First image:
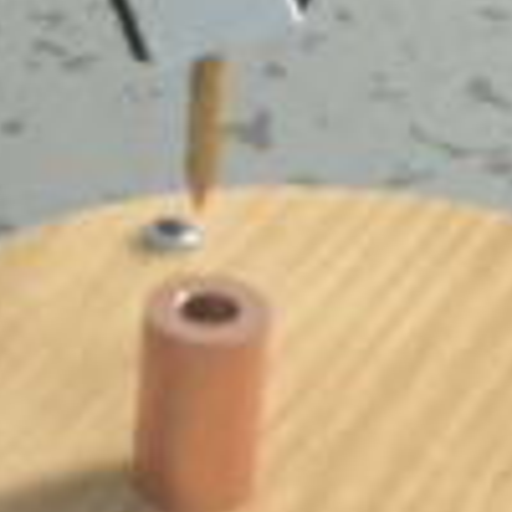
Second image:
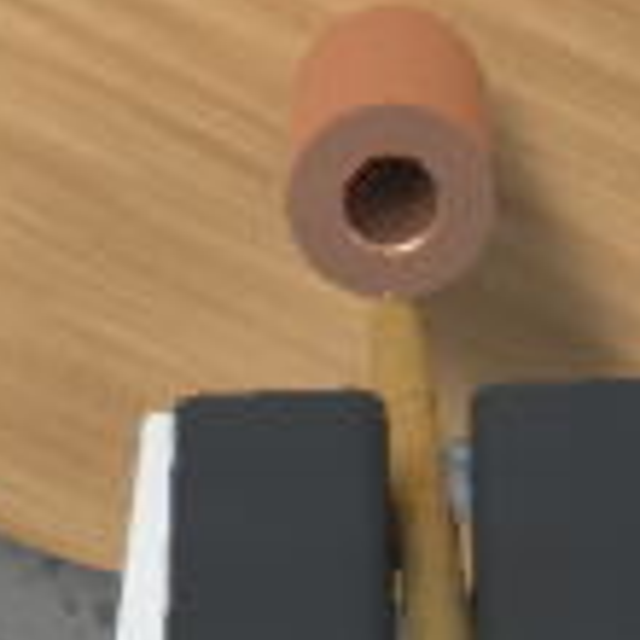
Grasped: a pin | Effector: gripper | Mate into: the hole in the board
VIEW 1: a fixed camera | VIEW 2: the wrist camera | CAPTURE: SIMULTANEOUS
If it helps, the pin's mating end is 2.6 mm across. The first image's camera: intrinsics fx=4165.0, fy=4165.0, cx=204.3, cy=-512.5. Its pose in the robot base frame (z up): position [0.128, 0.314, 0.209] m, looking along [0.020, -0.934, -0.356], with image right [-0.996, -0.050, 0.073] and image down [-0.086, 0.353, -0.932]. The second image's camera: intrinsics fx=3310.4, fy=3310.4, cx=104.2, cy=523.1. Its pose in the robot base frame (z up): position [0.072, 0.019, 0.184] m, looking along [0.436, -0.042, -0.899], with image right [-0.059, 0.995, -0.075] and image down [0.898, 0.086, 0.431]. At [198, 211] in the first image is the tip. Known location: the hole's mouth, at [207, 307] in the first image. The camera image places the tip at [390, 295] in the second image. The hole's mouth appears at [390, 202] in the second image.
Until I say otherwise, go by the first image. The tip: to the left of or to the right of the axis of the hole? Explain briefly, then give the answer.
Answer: Tip at [198, 211], hole at [207, 307]
Gap along the axis ≈ 8.8 mm
Pushed straight in, it lands at [190, 307]
Its miss has a component of 17.6 px to the left
Scale that way ≈ 12.47 px/mm
Offset = 17.6 / 12.47 = 1.4 mm
So: left

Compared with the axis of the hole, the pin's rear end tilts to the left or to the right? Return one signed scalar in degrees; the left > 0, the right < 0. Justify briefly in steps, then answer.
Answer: Tip at [198, 211]
10 mm back along its center line: [205, 104]
If it were straight, that would be at [207, 100]
The difference has a component of 2.0 px to the left
At about 12.74 px/mm, that's 2.0 / 12.74 = 0.2 mm
Its rear end leans asin(0.2 / 10) = 1° that way, so its tip points to the right
So: 1
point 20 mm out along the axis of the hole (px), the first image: [226, 88]
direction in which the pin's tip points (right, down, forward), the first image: [-0.05, 0.91, 0.41]
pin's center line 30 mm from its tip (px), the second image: [433, 592]
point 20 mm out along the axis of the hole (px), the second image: [391, 359]
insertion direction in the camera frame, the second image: [0.08, -0.43, 0.90]
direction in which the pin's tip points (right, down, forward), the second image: [0.02, -0.45, 0.89]
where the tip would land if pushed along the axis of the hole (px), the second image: [390, 229]

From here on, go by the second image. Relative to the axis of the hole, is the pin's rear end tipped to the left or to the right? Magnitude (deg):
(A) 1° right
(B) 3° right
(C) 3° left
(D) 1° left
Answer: B

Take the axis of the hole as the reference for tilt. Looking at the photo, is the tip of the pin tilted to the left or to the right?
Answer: To the left.
